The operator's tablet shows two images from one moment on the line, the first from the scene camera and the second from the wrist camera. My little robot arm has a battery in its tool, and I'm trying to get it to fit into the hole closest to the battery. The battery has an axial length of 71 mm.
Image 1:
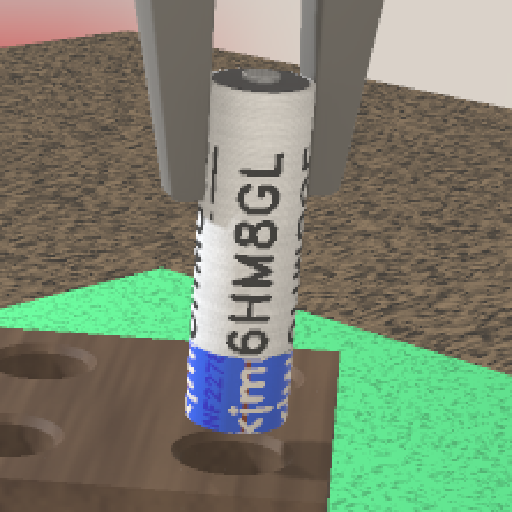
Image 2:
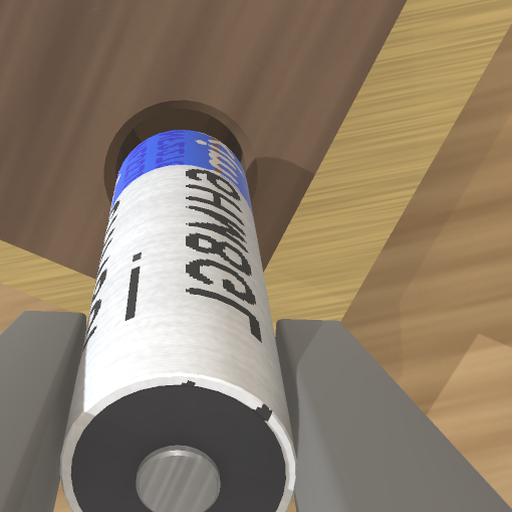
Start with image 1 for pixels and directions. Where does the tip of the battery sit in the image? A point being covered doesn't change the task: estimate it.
[235, 415]

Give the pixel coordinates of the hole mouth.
[232, 451]

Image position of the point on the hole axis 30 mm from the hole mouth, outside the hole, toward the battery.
[240, 314]

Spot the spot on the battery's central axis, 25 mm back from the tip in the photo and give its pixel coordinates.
[244, 301]

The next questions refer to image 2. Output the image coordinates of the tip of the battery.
[181, 192]

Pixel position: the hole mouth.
[180, 176]

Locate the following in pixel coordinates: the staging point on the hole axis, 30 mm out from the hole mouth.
[178, 242]

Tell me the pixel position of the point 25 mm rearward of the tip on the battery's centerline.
[180, 259]

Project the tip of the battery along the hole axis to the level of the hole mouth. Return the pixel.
[181, 177]

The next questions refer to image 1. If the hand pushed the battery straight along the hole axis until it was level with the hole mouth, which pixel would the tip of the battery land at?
[233, 452]

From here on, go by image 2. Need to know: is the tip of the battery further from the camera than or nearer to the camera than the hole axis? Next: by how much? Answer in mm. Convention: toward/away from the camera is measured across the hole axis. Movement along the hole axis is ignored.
0 mm

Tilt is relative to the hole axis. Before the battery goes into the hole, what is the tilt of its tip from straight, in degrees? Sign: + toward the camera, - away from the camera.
+2°

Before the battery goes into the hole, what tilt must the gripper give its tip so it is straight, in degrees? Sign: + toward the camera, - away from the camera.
-2°

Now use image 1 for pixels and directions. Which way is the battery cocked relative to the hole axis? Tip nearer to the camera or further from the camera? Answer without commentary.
further

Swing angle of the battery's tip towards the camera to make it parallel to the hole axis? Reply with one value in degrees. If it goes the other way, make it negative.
2
